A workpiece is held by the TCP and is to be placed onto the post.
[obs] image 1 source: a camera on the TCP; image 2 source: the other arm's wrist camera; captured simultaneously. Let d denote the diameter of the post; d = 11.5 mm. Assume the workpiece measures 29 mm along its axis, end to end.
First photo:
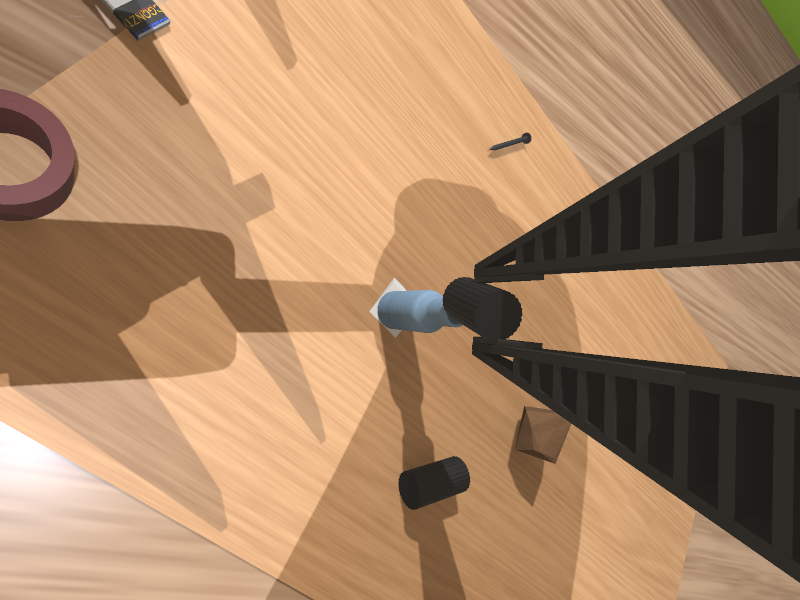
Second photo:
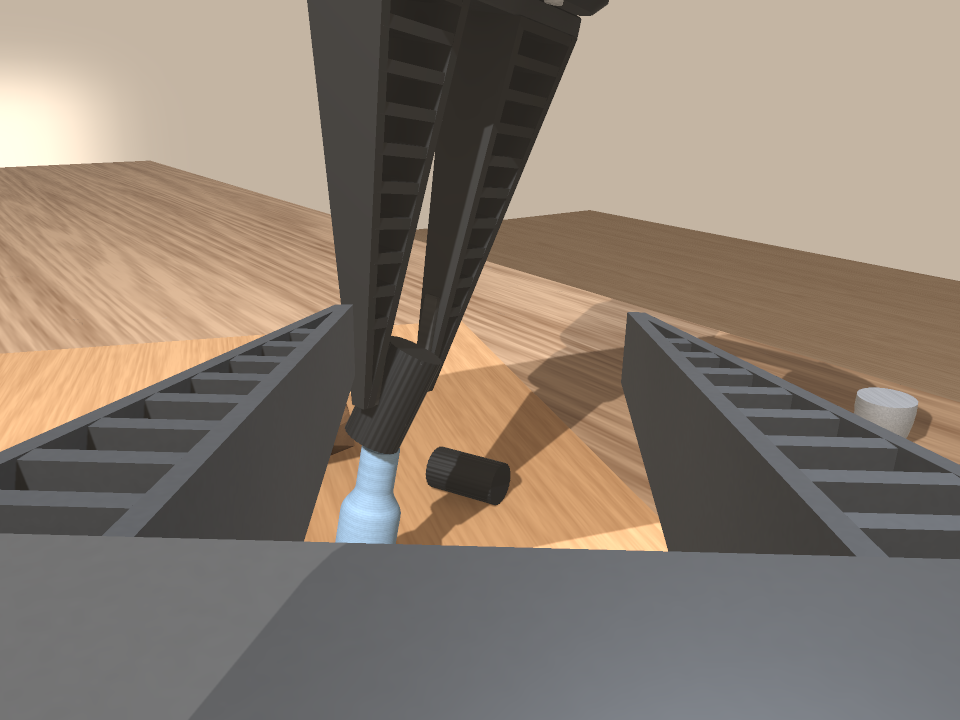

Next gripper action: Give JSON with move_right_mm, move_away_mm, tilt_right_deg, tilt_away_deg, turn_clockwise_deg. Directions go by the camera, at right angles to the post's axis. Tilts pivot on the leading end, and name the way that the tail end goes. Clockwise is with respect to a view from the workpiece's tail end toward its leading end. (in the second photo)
{"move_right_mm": 3.2, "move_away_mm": 4.2, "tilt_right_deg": -16, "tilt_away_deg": -2, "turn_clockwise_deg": 0}
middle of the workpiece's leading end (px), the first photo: (463, 298)
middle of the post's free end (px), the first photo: (457, 312)
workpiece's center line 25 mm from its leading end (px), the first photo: (492, 313)
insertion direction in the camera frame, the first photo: [-0.46, 0.00, 0.89]
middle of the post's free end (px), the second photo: (381, 446)
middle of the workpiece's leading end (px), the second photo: (371, 438)
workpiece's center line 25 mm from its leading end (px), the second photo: (408, 363)
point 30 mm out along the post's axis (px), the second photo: (396, 351)
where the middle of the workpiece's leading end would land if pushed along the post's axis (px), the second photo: (369, 450)
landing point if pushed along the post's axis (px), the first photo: (457, 298)
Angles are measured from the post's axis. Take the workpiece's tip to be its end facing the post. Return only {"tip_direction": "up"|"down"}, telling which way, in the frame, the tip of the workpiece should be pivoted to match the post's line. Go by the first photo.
{"tip_direction": "down"}
